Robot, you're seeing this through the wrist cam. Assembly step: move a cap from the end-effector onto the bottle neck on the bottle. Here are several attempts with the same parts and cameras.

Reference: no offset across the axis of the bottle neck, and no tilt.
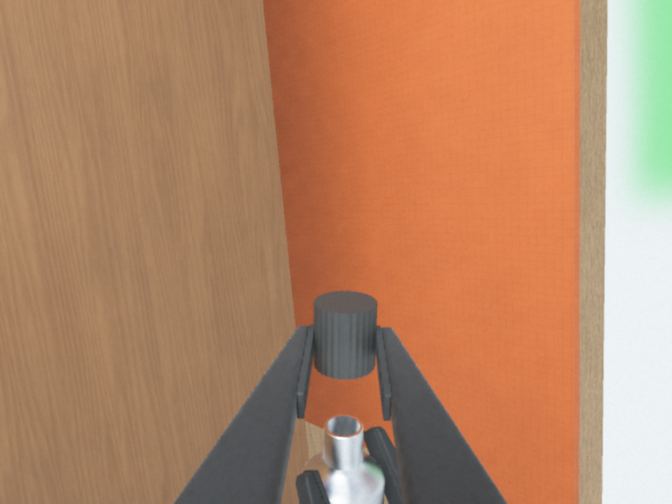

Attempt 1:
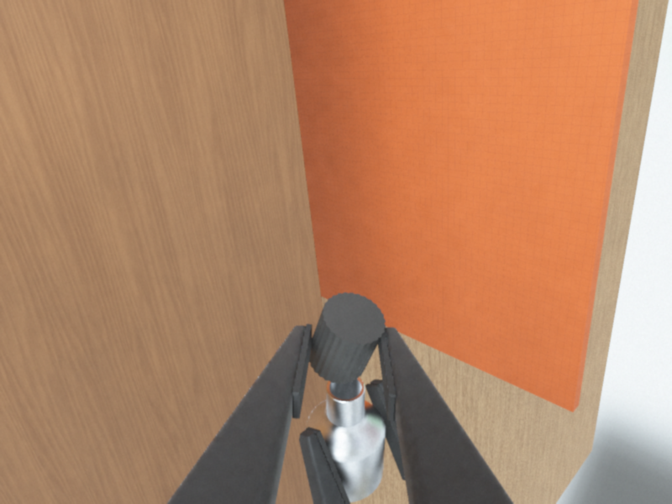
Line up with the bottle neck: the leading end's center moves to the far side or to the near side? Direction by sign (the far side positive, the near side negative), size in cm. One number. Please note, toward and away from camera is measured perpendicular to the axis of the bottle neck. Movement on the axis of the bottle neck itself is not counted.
-0.10

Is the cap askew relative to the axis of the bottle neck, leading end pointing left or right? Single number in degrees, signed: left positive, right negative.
15

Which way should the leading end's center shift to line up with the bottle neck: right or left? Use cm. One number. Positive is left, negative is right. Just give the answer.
-0.26
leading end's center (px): [336, 357]
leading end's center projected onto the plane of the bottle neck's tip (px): [337, 384]
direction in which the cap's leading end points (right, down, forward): [-0.25, 0.71, 0.66]

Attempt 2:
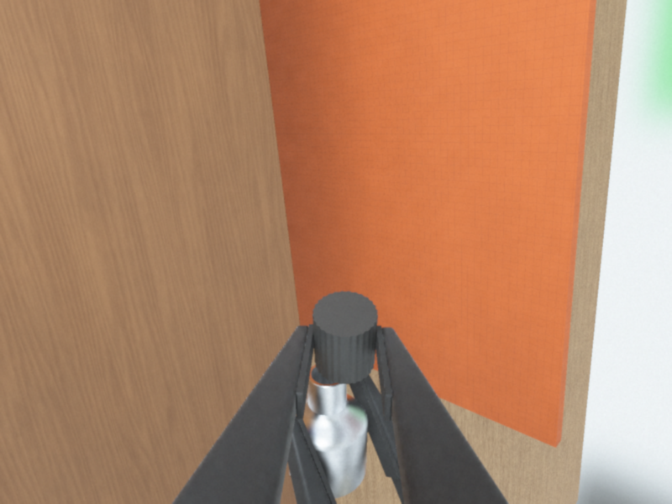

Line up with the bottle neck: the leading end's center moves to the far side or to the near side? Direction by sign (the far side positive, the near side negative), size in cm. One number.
0.19

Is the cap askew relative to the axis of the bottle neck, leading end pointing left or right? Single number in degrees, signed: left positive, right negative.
0

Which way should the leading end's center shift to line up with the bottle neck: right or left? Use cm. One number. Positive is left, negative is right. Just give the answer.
0.53
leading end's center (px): [344, 359]
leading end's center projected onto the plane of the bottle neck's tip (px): [344, 377]
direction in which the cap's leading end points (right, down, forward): [0.00, 0.80, 0.60]

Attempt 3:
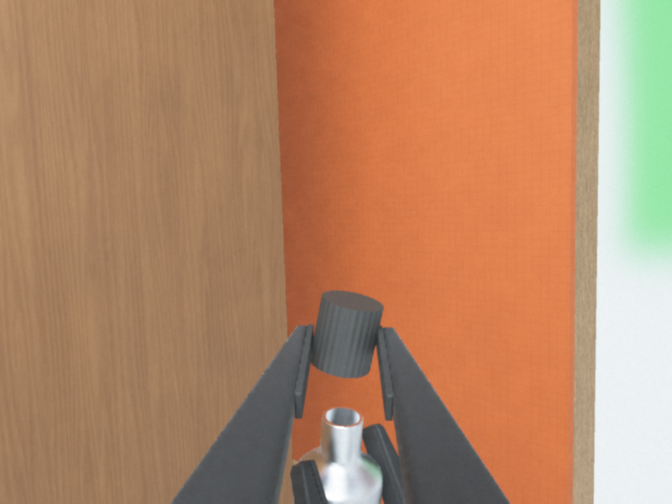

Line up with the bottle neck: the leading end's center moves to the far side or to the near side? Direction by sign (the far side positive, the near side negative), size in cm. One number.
-0.22

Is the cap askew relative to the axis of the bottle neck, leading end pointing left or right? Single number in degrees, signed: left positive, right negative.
7

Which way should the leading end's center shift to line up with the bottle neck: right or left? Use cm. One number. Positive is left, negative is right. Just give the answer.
-0.19
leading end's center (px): [339, 363]
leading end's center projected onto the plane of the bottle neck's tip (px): [336, 412]
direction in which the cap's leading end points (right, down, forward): [-0.19, 0.96, 0.18]

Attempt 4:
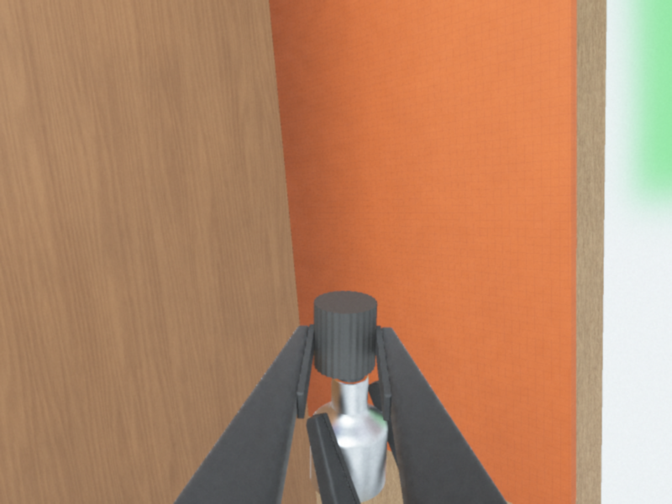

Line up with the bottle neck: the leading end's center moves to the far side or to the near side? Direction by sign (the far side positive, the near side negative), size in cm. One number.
1.50

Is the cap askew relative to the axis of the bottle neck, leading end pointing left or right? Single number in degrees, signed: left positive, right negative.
0

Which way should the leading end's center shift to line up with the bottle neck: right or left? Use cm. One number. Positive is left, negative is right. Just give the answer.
-0.18
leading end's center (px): [344, 363]
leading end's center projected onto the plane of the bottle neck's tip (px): [343, 400]
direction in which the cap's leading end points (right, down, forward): [-0.01, 0.96, 0.27]

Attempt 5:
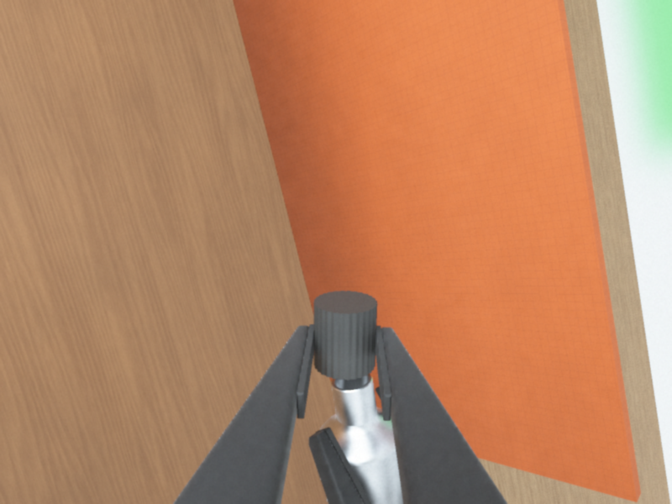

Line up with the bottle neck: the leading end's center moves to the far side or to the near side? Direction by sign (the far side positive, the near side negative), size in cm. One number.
-0.25

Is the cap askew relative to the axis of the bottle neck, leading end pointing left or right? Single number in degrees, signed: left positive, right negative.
9

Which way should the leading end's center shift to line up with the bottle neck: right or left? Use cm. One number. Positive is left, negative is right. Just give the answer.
-0.13
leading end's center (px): [344, 363]
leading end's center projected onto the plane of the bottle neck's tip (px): [346, 376]
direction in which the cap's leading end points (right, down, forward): [-0.01, 0.96, 0.27]

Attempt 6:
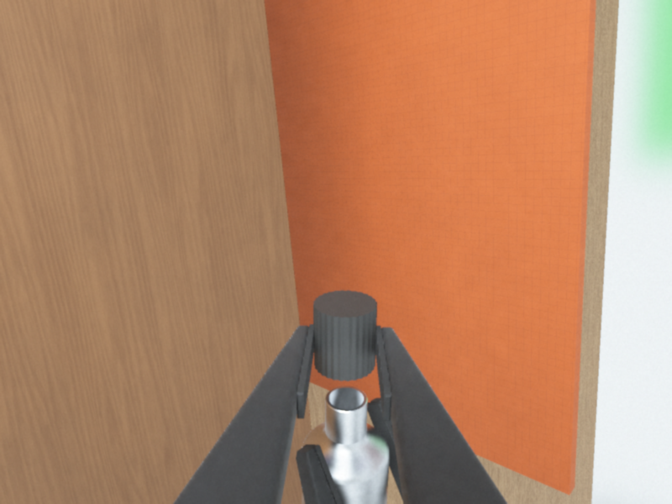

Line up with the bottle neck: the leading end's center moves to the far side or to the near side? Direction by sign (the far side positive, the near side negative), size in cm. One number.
-0.63

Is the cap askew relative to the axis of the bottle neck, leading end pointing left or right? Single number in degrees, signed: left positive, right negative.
0

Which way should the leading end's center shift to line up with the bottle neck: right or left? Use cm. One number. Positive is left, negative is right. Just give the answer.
-0.06
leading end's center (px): [344, 363]
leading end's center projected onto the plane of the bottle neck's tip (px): [344, 384]
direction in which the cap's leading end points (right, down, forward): [0.00, 0.94, 0.33]

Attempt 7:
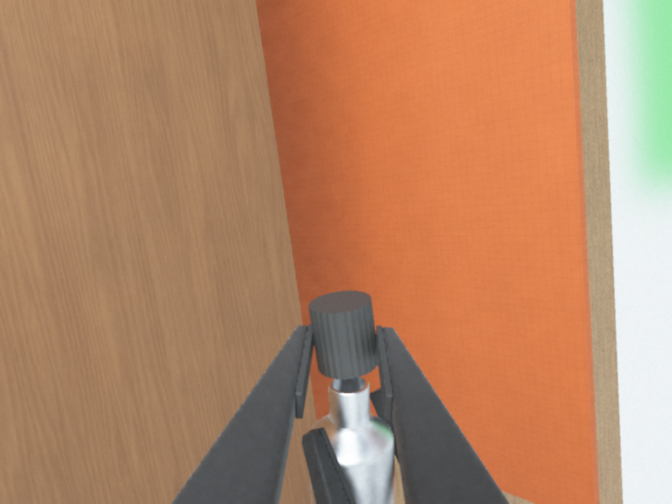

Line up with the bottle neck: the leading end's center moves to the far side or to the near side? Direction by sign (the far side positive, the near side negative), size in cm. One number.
-0.01

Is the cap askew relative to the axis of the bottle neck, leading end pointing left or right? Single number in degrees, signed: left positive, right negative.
-5

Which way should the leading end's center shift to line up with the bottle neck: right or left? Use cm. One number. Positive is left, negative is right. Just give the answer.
0.01
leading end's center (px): [348, 363]
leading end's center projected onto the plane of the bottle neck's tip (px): [349, 383]
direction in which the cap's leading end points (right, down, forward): [0.13, 0.96, 0.24]
